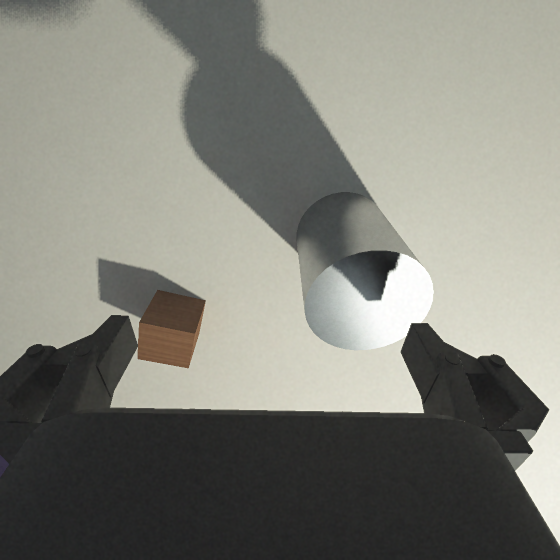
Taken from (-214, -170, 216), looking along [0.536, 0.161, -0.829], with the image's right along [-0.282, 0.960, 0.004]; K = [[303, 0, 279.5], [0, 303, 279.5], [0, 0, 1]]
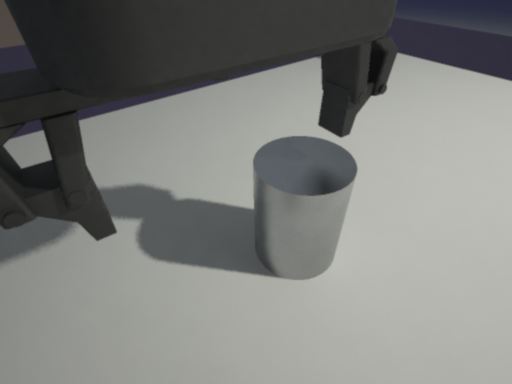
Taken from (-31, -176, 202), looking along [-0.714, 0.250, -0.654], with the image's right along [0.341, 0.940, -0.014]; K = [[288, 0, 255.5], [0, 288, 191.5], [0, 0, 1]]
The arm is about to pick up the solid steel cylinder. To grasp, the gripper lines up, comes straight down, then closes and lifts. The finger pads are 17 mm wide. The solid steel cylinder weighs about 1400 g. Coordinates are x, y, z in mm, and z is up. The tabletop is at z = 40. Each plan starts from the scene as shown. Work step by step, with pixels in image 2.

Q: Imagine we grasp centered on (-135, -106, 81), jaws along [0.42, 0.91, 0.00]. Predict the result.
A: Open fingertips: (219, 207) and (404, 216)
Their height above the table: 41 mm
Way in: clear.
The fingers overlap it by 30 mm from their tips.
Width at the pads: 57 mm
Once gripped, the pads press on it about 10° from head-on.
Weight: about 1400 g
Center of mass: (298, 208), 7 mm horizontally from the middle of where it's gripped
The pads can hold that.
Answer: It's held firmly, and lifts cleanly.

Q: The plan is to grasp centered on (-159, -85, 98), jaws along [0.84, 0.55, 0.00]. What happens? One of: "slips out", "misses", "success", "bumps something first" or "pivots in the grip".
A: Open fingertips: (255, 134) and (414, 192)
Their height above the table: 58 mm
Way in: clear.
The fingers overlap it by 14 mm from their tips.
They meet a corner or a slope.
That's too steep for friction to hold.
Answer: slips out

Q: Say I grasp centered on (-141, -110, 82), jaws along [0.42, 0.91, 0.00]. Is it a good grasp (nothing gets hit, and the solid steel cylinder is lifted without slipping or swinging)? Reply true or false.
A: Open fingertips: (210, 201) and (392, 210)
Their height above the table: 42 mm
Way in: clear.
The fingers overlap it by 30 mm from their tips.
Width at the pads: 57 mm
Once gripped, the pads press on it about 10° from head-on.
Weight: about 1400 g
Center of mass: (298, 208), 4 mm horizontally from the middle of where it's gripped
The pads can hold that.
Answer: true

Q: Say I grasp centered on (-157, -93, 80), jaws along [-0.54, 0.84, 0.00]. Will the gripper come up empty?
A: Open fingertips: (261, 236) and (344, 149)
Their height above the table: 40 mm
Way in: clear.
The fingers overlap it by 32 mm from their tips.
Width at the pads: 58 mm
Once gripped, the pads press on it about 10° from head-on.
Weight: about 1400 g
Center of mass: (298, 208), 4 mm horizontally from the middle of where it's gripped
The pads can hold that.
Answer: No

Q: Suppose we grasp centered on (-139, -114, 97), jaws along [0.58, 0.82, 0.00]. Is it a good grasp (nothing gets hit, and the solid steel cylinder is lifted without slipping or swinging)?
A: Open fingertips: (205, 175) and (400, 206)
Their height above the table: 57 mm
Way in: clear.
The fingers overlap it by 14 mm from their tips.
Width at the pads: 55 mm
Once gripped, the pads press on it head-on.
Weight: about 1400 g
Center of mass: (298, 208), 8 mm horizontally from the middle of where it's gripped
The pads can hold that.
Answer: Yes.

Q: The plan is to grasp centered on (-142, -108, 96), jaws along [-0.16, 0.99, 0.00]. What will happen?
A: Open fingertips: (214, 219) and (371, 159)
Their height above the table: 56 mm
Way in: clear.
The fingers overlap it by 16 mm from their tips.
Width at the pads: 55 mm
Once gripped, the pads press on it head-on.
Weight: about 1400 g
Center of mass: (298, 208), 1 mm horizontally from the middle of where it's gripped
The pads can hold that.
Answer: It's held firmly, and lifts cleanly.
